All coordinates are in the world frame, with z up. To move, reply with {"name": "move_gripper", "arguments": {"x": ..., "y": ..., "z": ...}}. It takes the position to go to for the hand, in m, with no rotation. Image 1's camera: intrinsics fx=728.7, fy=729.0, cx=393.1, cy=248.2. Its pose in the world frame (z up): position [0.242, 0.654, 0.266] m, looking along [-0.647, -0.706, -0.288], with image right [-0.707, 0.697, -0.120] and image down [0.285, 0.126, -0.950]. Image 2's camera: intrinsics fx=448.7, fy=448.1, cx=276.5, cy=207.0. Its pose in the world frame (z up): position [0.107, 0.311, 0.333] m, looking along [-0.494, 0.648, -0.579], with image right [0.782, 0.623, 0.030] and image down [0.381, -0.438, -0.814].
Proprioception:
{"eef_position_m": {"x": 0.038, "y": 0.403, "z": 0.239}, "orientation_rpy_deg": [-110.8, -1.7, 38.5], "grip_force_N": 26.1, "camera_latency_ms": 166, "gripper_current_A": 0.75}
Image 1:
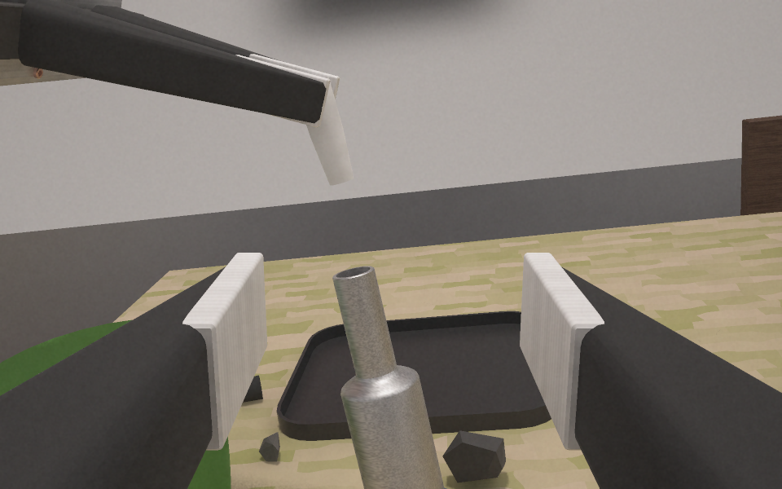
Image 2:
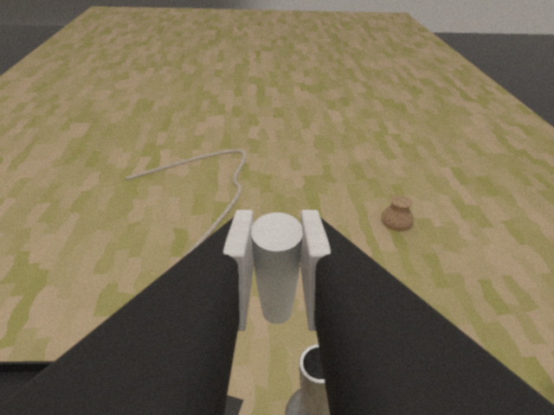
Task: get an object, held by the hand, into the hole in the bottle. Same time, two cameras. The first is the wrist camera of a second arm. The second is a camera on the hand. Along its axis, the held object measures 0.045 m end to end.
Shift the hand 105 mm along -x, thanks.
{"name": "move_gripper", "arguments": {"x": -0.067, "y": 0.403, "z": 0.239}}
